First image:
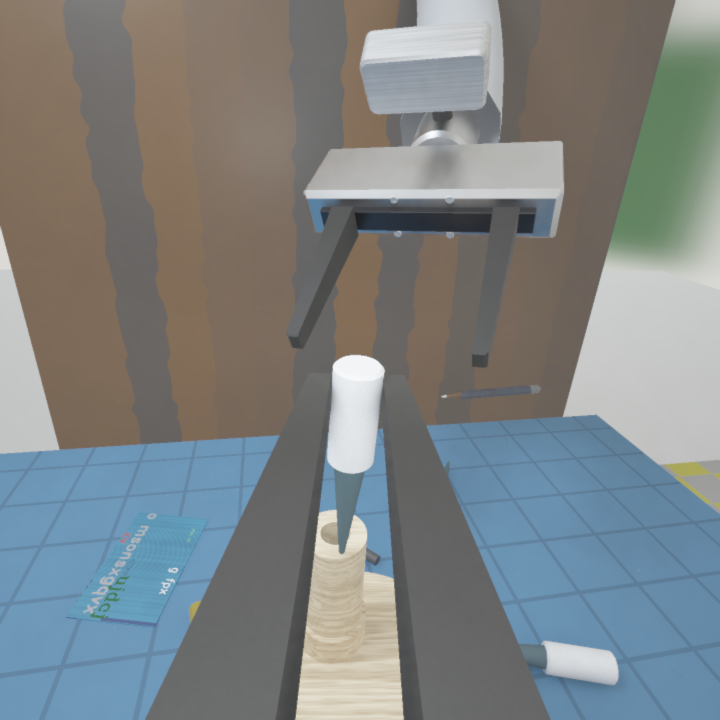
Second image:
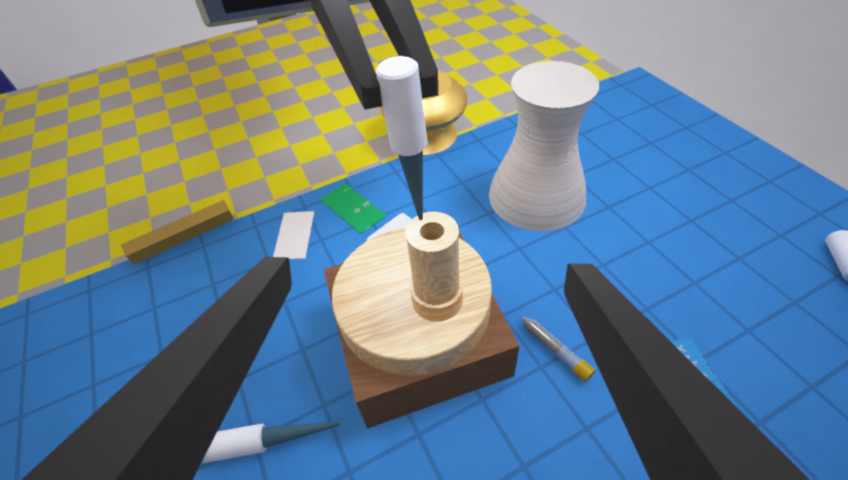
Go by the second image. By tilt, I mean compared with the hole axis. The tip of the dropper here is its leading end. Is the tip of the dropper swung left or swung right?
It's swung right.
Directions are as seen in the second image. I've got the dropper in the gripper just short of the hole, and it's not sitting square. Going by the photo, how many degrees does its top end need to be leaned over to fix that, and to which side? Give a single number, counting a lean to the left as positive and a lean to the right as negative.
-2°
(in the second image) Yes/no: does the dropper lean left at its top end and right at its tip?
yes
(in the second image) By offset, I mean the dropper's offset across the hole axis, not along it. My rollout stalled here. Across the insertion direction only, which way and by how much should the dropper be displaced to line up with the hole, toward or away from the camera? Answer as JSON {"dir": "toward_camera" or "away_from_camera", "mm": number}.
{"dir": "toward_camera", "mm": 9}
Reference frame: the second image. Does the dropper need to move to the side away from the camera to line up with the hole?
No
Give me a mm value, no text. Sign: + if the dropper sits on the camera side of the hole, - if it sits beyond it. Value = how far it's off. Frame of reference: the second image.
-9
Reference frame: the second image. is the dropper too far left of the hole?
yes
